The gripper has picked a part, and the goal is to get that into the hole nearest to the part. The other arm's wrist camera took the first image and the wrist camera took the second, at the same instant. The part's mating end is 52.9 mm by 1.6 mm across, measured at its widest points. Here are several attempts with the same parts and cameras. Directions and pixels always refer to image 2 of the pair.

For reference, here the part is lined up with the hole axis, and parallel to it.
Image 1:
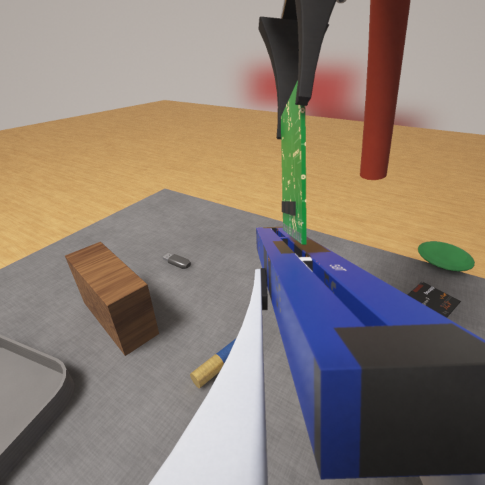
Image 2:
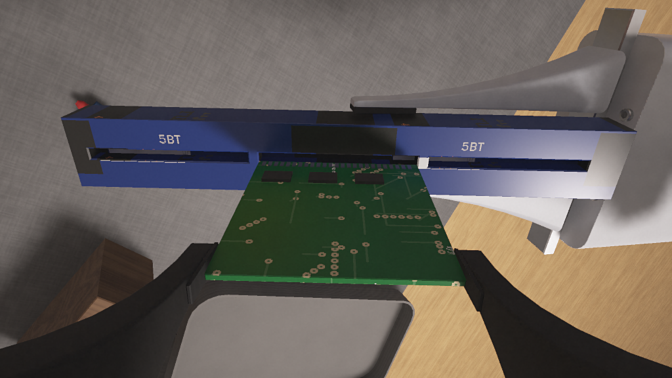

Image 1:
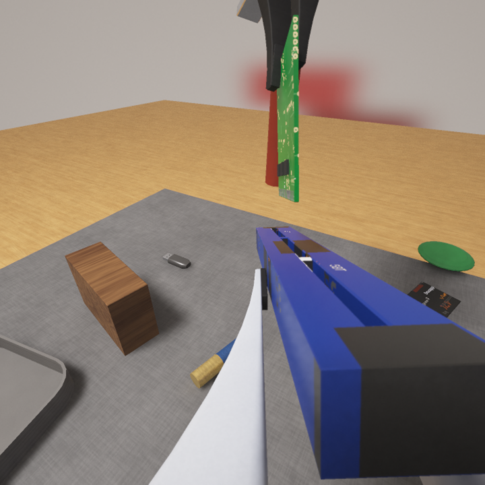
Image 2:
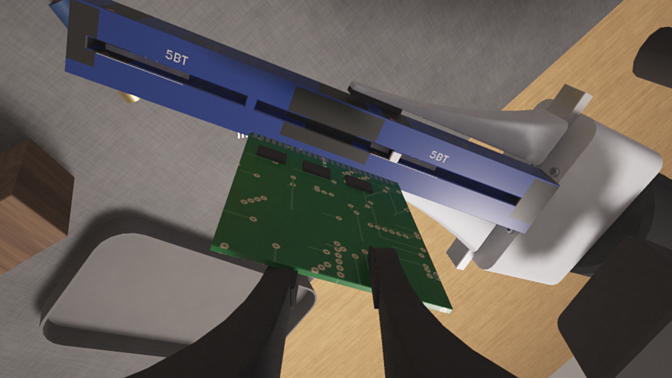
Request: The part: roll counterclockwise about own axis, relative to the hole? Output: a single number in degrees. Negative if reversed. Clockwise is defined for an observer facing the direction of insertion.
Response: -1
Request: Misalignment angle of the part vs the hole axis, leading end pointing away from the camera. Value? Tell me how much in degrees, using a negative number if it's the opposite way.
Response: -1
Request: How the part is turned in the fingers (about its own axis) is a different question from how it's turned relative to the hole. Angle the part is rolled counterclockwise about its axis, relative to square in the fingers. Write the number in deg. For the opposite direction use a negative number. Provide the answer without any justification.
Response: -21
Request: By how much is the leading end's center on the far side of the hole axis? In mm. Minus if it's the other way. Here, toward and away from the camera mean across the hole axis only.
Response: 2.8
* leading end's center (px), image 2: (326, 160)
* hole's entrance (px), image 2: (325, 130)

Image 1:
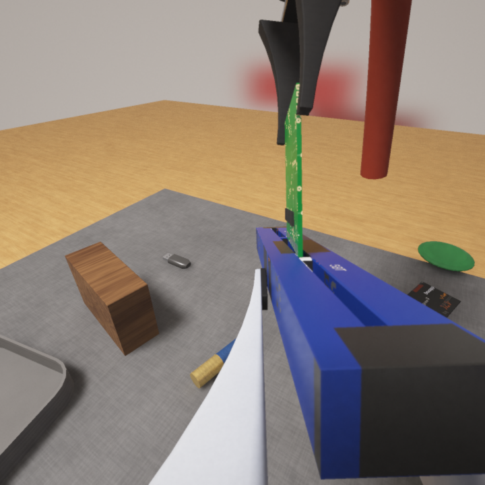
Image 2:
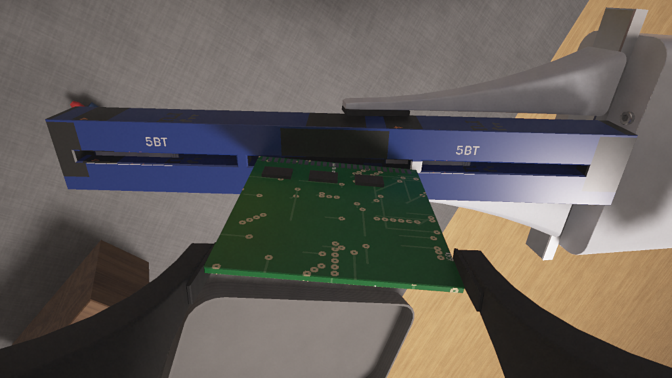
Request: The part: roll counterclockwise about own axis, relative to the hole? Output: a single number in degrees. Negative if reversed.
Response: -4
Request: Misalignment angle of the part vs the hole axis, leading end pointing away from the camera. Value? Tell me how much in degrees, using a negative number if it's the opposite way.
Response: 0
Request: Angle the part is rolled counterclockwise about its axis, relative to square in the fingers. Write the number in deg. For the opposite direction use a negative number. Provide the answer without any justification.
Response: -4
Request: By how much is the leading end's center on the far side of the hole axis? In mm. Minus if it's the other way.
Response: 0.1
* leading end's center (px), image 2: (338, 164)
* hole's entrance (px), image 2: (328, 163)
